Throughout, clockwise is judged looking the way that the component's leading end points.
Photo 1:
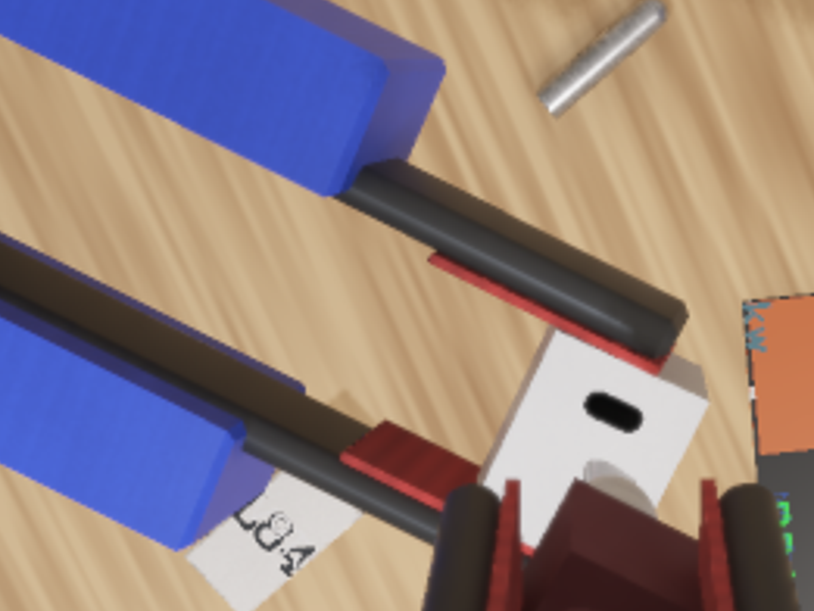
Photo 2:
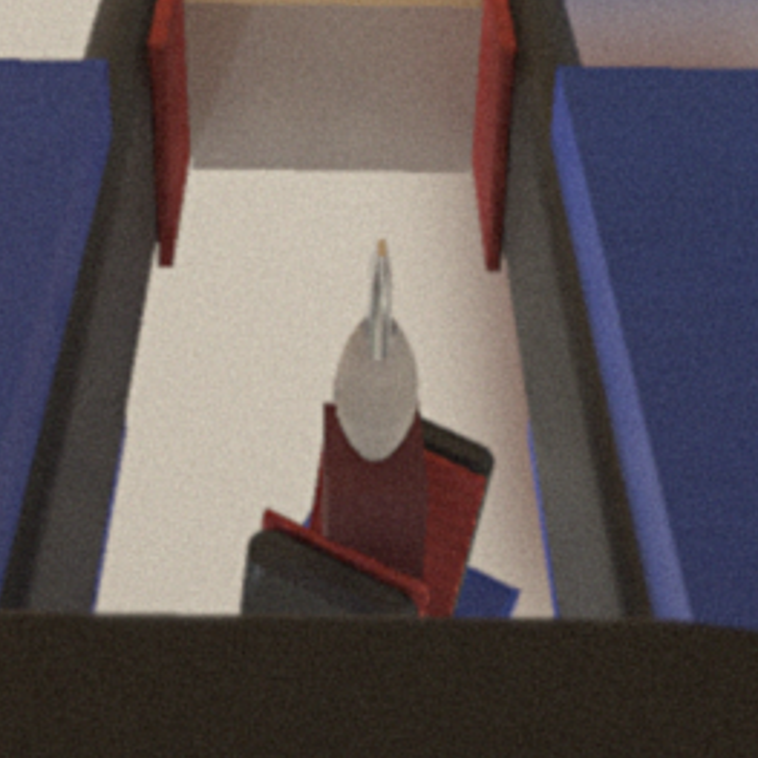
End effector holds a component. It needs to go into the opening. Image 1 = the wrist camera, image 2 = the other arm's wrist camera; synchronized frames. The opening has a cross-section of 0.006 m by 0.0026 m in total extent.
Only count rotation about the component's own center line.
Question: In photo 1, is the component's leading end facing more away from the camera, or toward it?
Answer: away
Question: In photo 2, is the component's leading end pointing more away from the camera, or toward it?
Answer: toward
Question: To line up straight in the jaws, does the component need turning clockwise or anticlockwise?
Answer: anticlockwise
